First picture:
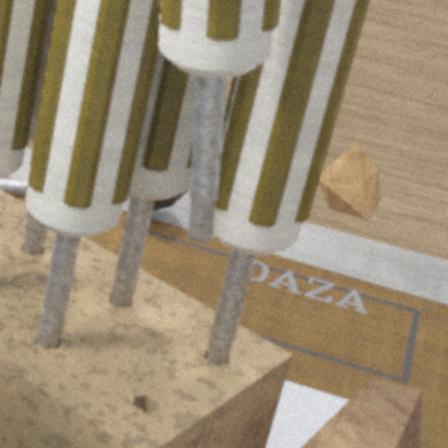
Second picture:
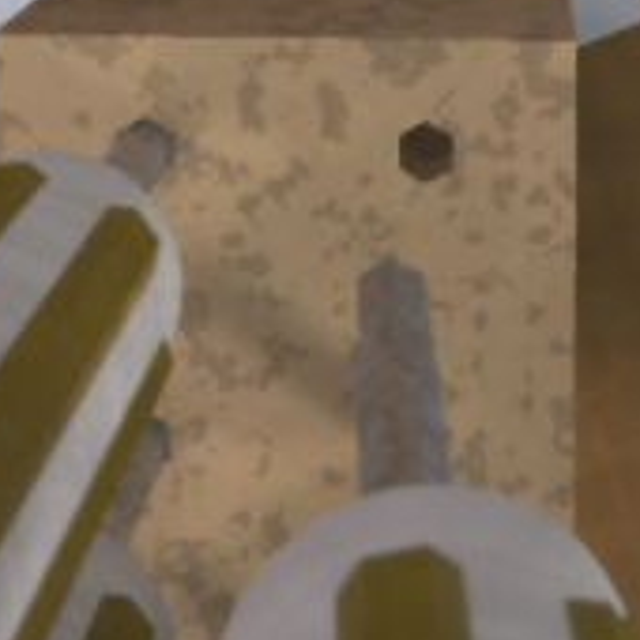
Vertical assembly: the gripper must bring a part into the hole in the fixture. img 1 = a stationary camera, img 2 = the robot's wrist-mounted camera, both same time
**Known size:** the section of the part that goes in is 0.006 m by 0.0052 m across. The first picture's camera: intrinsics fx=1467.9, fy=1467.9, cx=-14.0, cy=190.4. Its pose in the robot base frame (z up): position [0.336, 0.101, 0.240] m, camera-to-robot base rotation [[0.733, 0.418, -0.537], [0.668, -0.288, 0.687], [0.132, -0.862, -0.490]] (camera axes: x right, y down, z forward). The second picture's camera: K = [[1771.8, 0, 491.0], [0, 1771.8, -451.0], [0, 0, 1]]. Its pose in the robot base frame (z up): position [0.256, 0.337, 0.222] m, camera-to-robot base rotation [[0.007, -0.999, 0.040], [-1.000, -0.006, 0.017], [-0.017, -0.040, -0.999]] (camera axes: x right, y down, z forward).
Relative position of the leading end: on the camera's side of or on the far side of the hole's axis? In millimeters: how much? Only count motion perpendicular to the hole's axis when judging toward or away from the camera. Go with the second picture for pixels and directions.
camera's side, 3.4 mm
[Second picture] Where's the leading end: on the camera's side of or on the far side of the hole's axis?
camera's side
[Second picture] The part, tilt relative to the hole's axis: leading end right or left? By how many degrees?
left, 7 degrees
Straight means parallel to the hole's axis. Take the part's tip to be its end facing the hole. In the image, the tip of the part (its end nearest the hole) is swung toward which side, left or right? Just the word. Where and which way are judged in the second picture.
left
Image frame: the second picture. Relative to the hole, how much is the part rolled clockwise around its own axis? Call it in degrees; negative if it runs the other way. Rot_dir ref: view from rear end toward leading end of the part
-2
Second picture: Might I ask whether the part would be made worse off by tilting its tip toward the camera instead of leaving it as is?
Yes
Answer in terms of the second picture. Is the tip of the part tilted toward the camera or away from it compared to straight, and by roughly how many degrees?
Toward the camera, 4°
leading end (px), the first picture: (200, 236)
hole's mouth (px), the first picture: (146, 402)
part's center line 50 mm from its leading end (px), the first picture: (216, 24)
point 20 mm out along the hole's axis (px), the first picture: (162, 332)
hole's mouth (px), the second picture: (425, 153)
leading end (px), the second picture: (390, 291)
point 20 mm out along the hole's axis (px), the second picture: (413, 217)
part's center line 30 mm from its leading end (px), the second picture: (410, 520)
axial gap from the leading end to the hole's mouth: 47.6 mm
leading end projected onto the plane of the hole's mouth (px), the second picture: (423, 119)
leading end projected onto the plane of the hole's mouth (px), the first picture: (158, 409)
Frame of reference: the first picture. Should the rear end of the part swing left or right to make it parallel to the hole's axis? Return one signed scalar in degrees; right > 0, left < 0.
8
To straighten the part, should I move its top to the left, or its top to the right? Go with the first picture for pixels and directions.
Top to the right
